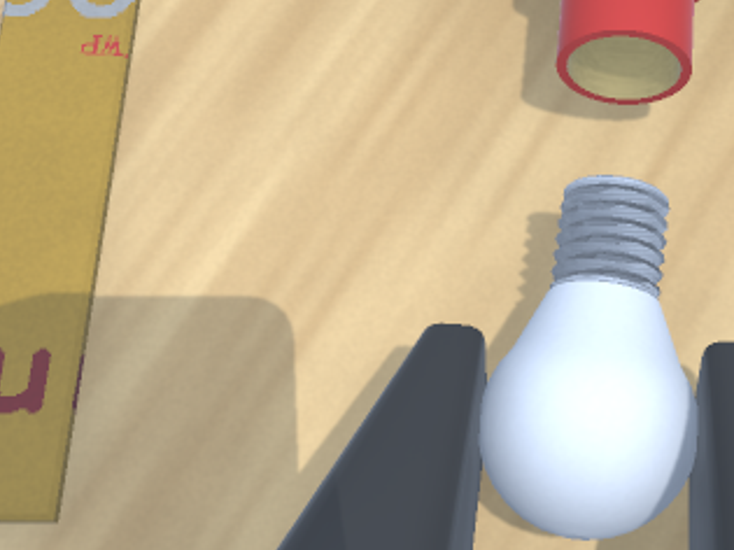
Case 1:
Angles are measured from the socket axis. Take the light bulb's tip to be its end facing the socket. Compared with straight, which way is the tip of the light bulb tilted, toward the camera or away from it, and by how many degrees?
Toward the camera, 4°
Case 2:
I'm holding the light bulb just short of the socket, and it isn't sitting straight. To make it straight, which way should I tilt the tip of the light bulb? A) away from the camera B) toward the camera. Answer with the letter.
A
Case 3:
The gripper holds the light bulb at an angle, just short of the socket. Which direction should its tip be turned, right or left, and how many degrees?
Left, 3 degrees
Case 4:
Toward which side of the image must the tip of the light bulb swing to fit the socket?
Left
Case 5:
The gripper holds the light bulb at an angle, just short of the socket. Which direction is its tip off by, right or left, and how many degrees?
Right, 3 degrees
